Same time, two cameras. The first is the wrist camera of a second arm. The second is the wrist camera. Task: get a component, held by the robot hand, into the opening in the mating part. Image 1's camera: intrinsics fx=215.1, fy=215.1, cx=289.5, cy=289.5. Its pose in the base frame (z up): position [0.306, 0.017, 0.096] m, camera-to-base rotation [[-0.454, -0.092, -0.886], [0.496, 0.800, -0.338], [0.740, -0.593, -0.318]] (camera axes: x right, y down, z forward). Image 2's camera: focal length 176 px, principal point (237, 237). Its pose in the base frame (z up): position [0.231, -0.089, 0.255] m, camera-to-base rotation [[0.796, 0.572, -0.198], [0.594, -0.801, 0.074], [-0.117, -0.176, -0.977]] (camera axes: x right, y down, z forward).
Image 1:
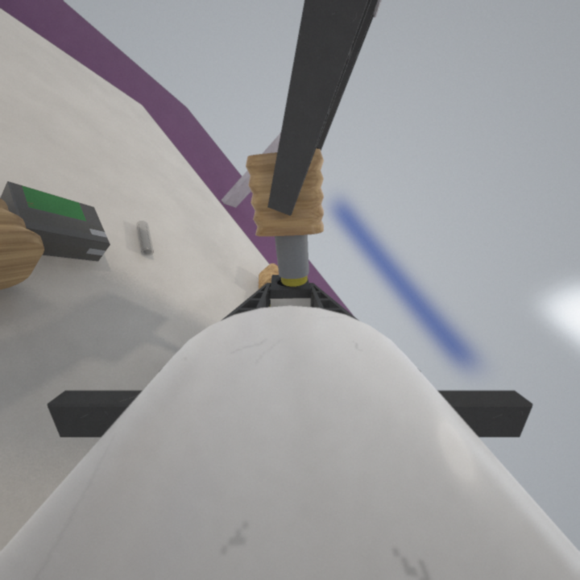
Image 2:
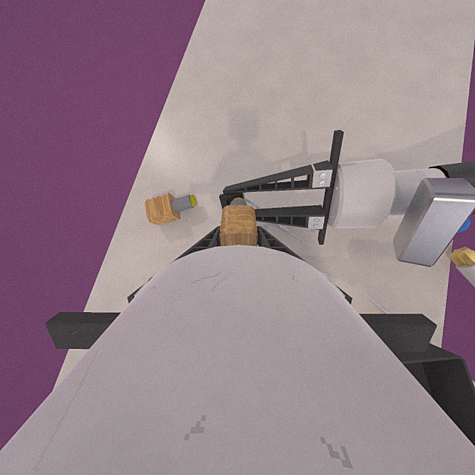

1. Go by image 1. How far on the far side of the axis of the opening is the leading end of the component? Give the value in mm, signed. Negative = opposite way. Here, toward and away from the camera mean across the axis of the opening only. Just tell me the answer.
-7.7
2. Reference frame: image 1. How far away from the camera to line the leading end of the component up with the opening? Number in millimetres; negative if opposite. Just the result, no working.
7.7
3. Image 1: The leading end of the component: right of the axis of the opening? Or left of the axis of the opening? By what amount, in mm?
Right, 3.3 mm
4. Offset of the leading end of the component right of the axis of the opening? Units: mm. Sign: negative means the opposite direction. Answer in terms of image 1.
3.3
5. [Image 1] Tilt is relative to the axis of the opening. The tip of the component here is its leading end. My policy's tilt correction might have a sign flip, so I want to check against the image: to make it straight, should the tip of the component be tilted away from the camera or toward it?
The tip should be tilted toward the camera.
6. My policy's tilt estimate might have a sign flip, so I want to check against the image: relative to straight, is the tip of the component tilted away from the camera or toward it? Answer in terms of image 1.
The tip is tilted away from the camera.
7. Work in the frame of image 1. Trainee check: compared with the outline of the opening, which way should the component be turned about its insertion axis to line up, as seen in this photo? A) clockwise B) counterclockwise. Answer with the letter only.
B
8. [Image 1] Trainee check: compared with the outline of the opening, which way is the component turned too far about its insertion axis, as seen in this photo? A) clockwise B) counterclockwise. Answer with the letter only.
A
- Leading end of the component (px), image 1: (294, 280)
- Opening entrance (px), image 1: (290, 281)
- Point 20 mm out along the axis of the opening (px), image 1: (290, 255)
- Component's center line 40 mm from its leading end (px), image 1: (290, 224)
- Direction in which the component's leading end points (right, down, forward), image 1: [0.07, 0.88, 0.46]
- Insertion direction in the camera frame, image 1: [-0.01, 0.91, 0.42]
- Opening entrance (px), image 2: (233, 206)
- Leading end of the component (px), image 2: (238, 204)
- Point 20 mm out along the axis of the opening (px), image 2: (231, 214)
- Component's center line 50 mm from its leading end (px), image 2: (238, 230)
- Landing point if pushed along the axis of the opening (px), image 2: (238, 202)
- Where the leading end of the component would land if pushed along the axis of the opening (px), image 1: (294, 285)
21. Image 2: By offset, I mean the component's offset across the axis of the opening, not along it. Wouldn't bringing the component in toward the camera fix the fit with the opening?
No
